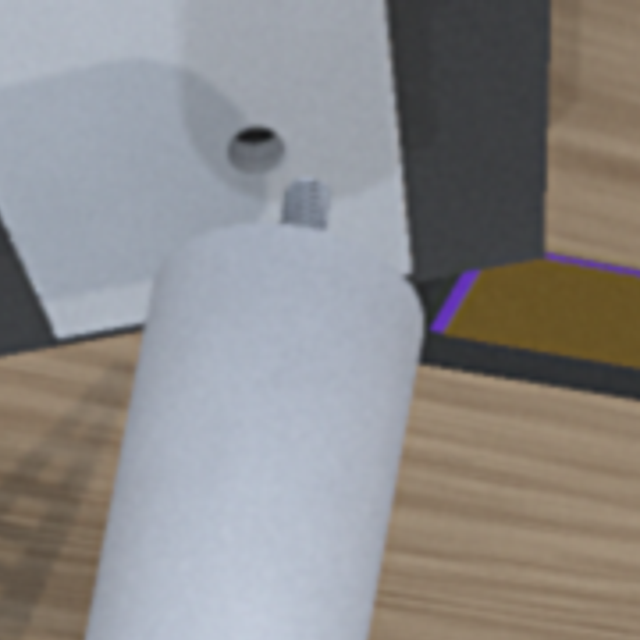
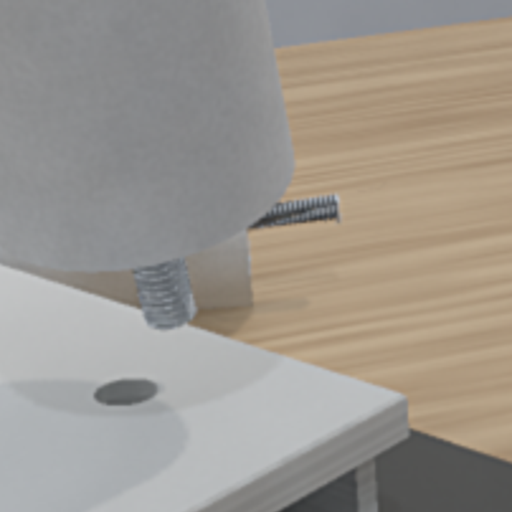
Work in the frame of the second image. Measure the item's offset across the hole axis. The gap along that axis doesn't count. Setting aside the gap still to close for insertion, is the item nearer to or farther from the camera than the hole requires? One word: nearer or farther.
farther
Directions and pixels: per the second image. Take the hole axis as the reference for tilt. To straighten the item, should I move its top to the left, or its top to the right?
Top to the right
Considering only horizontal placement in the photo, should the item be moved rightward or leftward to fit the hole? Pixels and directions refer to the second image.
It should be moved leftward.
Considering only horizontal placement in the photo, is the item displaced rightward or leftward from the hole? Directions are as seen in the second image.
It's displaced rightward.
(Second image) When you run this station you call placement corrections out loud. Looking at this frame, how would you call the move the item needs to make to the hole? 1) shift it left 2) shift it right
1
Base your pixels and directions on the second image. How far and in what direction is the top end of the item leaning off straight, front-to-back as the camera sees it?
12° toward the camera
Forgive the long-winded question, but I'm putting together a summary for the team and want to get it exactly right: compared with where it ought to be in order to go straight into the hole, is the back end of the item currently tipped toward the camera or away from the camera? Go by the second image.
Toward
